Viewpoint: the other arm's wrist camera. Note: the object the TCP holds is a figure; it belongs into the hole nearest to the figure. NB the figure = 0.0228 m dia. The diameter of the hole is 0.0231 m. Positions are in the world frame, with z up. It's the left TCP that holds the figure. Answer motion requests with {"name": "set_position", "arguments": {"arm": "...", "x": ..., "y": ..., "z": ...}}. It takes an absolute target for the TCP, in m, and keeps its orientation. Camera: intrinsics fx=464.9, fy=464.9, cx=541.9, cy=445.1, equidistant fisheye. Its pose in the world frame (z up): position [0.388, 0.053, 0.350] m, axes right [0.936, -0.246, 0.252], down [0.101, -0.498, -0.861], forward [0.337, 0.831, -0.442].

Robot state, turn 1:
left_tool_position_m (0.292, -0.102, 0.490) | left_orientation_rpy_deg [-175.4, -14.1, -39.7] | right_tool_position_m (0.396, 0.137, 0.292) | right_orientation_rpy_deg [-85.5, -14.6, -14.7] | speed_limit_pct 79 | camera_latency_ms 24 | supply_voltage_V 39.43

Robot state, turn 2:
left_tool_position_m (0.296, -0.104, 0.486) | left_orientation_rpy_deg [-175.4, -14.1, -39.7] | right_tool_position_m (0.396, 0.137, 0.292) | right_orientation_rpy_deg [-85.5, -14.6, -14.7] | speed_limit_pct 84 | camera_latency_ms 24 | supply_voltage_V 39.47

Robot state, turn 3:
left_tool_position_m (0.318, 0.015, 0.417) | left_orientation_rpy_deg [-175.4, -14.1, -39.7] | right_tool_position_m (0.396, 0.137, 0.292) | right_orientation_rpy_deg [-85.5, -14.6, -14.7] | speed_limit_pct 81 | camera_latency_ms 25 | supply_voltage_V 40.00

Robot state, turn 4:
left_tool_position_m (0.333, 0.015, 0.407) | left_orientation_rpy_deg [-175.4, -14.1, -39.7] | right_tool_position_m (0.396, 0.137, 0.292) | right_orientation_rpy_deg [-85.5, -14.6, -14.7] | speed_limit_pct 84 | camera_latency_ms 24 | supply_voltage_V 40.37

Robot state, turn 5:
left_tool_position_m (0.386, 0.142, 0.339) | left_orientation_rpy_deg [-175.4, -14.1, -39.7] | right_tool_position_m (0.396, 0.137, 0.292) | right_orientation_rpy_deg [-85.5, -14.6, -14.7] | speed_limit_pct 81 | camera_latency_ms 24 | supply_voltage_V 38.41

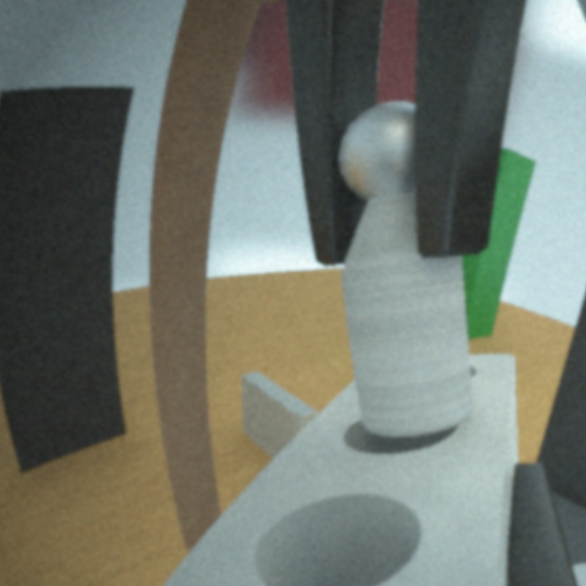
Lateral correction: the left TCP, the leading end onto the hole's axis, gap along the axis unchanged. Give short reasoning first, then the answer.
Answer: Now at (0.386, 0.142, 0.339)
Move by (-0.004, -0.003, -0.001)
x: 0.386 - 0.004 = 0.382
y: 0.142 - 0.003 = 0.139
z: 0.339 - 0.001 = 0.338
=> {"name": "set_position", "arguments": {"arm": "left", "x": 0.382, "y": 0.139, "z": 0.338}}
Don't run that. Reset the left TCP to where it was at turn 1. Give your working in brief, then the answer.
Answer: Now at (0.386, 0.142, 0.339)
Move by (-0.094, -0.244, 0.151)
x: 0.386 - 0.094 = 0.292
y: 0.142 - 0.244 = -0.102
z: 0.339 + 0.151 = 0.490
=> {"name": "set_position", "arguments": {"arm": "left", "x": 0.292, "y": -0.102, "z": 0.490}}
